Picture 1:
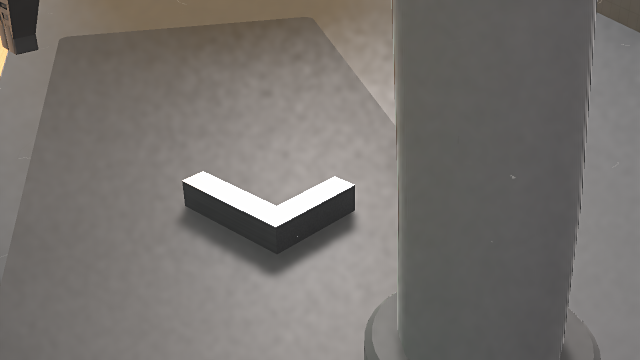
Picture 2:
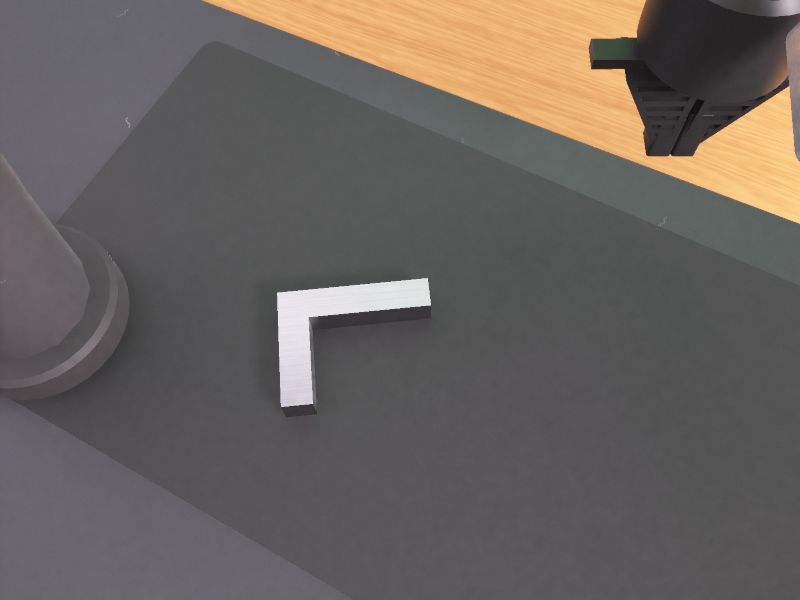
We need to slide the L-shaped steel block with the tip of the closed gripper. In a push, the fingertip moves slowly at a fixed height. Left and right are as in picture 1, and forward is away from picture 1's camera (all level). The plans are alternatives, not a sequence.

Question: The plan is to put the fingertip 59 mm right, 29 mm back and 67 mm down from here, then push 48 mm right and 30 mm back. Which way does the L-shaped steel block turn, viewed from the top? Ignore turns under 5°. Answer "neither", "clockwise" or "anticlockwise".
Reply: neither

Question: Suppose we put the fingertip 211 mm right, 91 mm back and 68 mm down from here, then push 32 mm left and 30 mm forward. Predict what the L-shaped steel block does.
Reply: It slides, and turns counterclockwise by about 25° (seen from above).

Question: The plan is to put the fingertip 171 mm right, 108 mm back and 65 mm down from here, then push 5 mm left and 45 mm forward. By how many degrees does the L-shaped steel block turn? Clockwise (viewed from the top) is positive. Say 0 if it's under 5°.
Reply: -29

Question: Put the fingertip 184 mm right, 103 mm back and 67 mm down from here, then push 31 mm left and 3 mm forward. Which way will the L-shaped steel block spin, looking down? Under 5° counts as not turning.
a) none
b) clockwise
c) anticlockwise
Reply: b

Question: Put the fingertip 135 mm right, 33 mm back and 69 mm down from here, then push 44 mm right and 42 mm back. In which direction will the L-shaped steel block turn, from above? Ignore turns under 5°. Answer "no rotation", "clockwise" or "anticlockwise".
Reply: clockwise

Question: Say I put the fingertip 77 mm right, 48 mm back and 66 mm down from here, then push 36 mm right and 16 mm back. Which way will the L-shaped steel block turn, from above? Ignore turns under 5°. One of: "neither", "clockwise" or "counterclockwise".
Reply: neither

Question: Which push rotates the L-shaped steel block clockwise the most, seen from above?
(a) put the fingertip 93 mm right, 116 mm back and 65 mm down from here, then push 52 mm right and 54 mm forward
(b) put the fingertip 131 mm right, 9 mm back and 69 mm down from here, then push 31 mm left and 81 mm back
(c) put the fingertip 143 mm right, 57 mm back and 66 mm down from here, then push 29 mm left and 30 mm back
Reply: (a)
